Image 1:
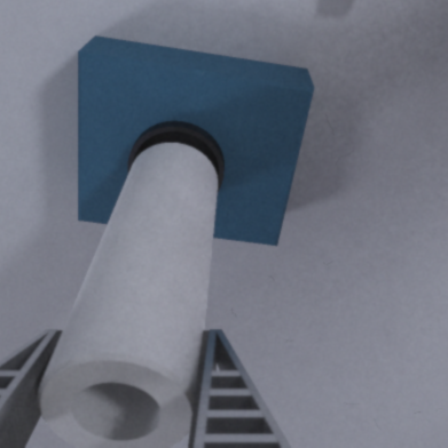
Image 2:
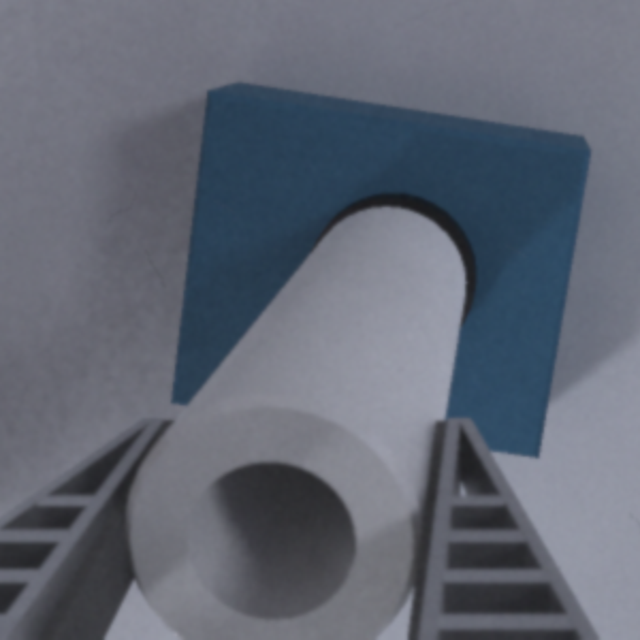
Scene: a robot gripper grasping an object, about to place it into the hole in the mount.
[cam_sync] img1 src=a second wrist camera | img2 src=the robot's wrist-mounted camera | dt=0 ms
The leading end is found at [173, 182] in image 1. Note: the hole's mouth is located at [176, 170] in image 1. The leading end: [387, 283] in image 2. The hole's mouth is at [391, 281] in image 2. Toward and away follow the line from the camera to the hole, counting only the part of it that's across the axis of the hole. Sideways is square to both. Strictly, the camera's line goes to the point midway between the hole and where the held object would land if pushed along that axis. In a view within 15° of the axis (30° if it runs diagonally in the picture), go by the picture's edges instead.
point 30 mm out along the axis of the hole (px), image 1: [165, 213]
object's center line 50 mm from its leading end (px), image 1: [152, 268]
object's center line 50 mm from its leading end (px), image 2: [346, 376]
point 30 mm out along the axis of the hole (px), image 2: [370, 327]
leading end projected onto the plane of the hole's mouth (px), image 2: [391, 274]
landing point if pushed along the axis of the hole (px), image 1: [175, 174]

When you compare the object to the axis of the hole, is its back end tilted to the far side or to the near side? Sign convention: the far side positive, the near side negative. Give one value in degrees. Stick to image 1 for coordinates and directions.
0

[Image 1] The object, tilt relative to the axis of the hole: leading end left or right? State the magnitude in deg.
0°
